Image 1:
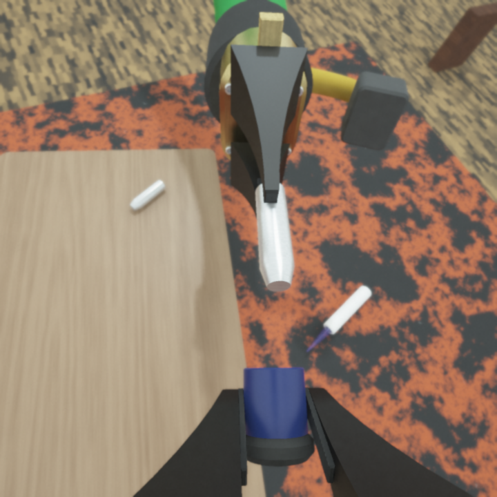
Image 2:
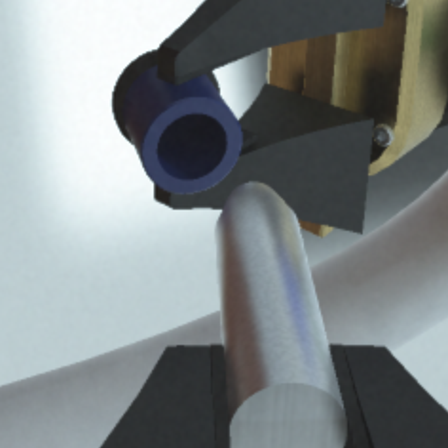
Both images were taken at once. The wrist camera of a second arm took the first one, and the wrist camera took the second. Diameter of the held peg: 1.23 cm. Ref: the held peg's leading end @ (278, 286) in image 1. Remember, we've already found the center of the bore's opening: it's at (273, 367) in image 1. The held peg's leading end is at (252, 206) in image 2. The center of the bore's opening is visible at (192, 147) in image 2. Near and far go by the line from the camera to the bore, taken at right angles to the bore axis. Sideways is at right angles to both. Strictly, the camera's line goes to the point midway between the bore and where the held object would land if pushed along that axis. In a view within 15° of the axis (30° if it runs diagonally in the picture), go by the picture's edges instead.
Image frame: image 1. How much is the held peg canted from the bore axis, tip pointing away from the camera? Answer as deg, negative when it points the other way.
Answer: -14

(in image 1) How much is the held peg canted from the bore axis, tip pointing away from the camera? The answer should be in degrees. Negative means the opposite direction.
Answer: -14

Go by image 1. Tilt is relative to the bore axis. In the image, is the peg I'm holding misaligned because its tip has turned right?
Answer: Yes

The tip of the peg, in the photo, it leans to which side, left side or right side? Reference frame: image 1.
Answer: right

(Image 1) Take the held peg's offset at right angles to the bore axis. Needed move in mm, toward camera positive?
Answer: -2 mm
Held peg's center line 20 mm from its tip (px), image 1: (274, 238)
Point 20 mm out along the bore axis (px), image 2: (224, 203)
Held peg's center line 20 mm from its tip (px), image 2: (265, 287)
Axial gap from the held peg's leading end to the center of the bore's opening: 26 mm
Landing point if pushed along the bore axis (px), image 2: (207, 132)
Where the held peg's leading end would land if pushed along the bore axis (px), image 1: (282, 367)

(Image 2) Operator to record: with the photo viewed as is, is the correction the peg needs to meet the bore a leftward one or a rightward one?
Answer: Leftward

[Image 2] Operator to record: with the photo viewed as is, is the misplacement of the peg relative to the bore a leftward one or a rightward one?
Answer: Rightward
